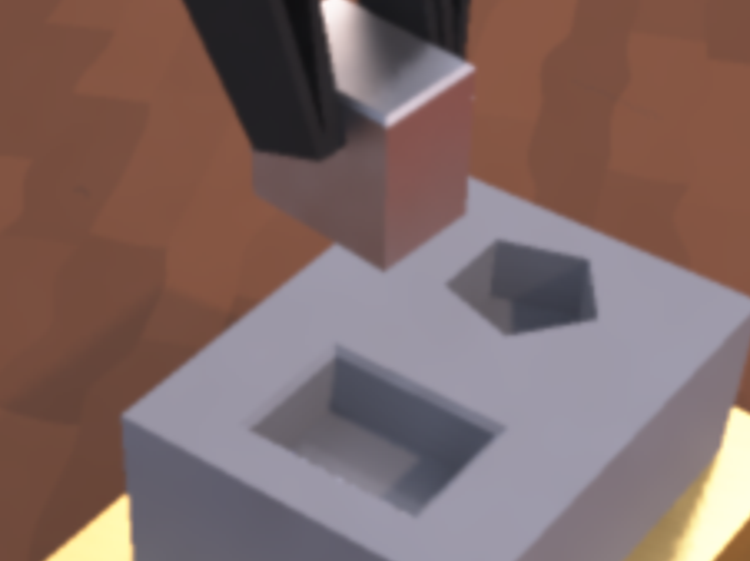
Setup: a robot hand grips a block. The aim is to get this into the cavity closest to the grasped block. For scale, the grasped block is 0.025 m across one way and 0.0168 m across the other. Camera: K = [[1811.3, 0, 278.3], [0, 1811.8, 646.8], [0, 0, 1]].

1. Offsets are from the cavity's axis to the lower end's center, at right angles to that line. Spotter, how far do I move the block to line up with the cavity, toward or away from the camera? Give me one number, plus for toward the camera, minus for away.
+2.6 mm

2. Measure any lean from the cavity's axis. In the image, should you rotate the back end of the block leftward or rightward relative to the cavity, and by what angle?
Rightward, 2°

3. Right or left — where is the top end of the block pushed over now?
It is pushed over to the left.

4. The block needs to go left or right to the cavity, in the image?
Right

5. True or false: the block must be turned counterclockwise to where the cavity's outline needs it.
True

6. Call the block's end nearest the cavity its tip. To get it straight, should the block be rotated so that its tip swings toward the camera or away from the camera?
Toward the camera

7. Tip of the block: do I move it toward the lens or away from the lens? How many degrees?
Toward the lens, 3°
